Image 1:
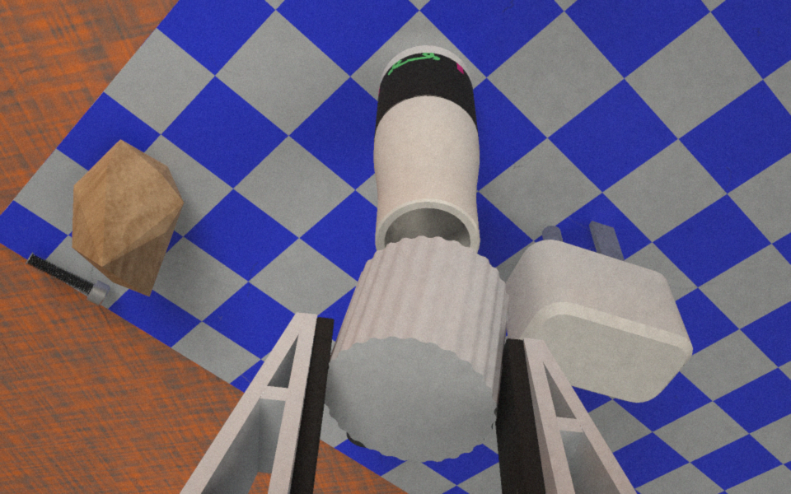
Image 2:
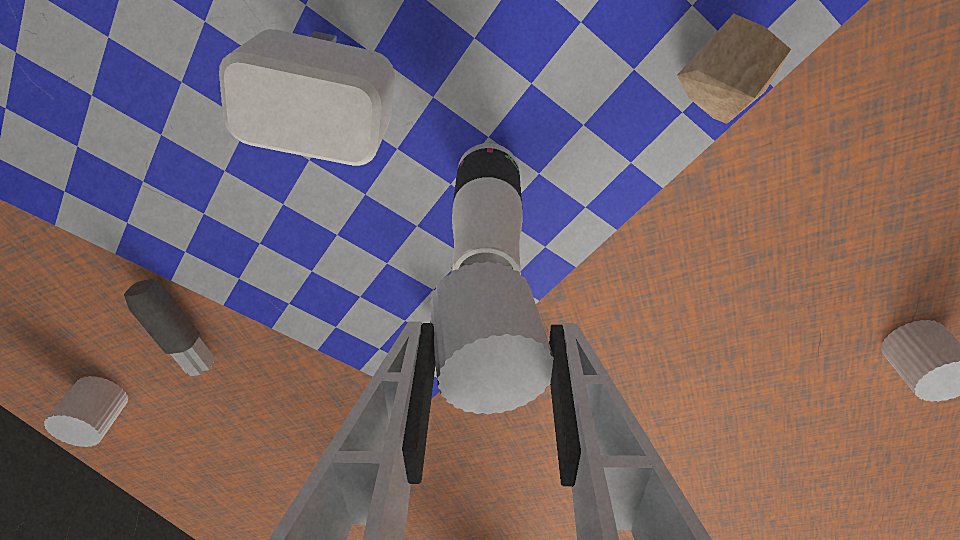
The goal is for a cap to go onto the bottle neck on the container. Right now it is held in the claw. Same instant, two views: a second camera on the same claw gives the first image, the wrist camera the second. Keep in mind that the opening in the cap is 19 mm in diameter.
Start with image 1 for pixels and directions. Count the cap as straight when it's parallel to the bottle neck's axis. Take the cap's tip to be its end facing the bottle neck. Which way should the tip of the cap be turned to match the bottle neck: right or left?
Left
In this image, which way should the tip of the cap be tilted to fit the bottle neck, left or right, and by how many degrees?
Left, 9 degrees
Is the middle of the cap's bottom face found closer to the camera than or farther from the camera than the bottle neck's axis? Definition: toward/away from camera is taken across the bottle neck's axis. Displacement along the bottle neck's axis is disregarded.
farther
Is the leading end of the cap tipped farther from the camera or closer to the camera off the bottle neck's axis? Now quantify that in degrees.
farther, 3°
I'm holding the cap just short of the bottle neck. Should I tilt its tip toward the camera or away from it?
Toward the camera.
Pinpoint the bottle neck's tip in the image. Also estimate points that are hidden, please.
[427, 243]
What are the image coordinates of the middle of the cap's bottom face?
[432, 298]
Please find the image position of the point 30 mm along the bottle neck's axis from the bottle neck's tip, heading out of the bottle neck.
[428, 376]
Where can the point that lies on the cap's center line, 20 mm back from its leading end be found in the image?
[410, 389]
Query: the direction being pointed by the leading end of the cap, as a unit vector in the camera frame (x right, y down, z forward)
[0.19, -0.57, 0.80]
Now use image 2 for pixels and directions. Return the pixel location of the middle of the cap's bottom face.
[480, 302]
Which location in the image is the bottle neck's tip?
[485, 275]
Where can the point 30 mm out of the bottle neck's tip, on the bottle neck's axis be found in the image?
[483, 364]
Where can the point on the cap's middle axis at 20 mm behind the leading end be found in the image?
[495, 367]
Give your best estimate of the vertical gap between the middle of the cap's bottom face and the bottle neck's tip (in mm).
12.1 mm
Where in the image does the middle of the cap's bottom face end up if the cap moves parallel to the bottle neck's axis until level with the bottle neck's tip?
[481, 271]
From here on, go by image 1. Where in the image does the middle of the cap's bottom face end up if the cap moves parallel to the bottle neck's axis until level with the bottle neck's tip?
[431, 250]
